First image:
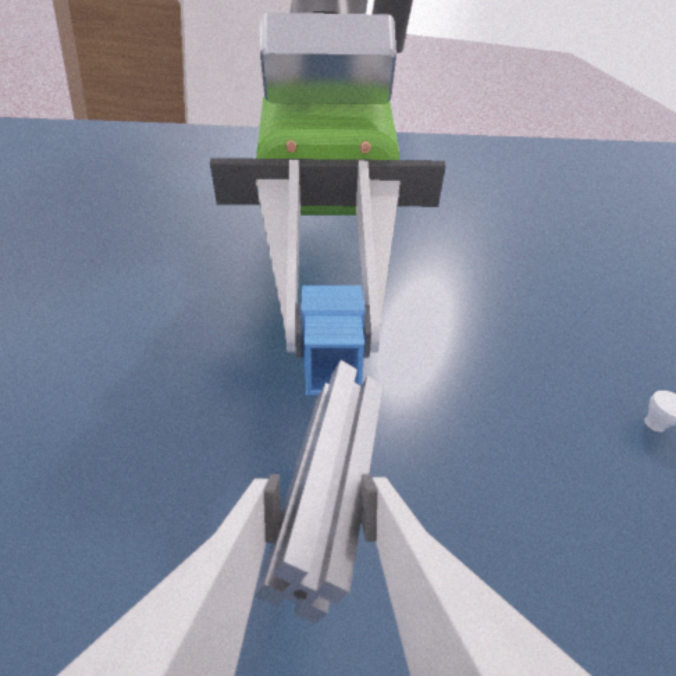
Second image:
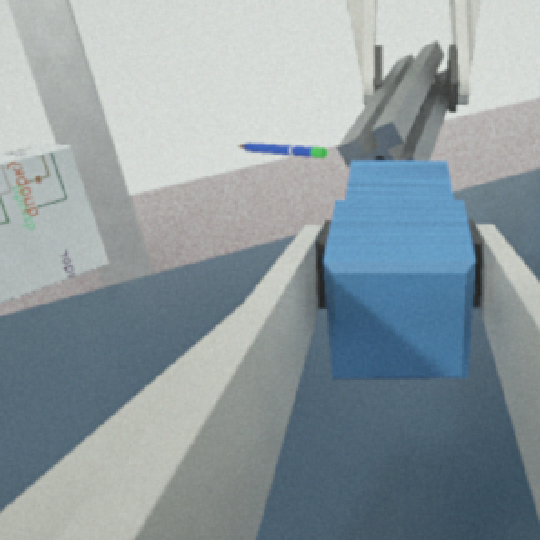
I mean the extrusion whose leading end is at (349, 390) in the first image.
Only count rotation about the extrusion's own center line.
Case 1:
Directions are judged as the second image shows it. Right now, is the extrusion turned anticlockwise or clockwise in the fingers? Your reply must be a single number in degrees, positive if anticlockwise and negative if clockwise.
29
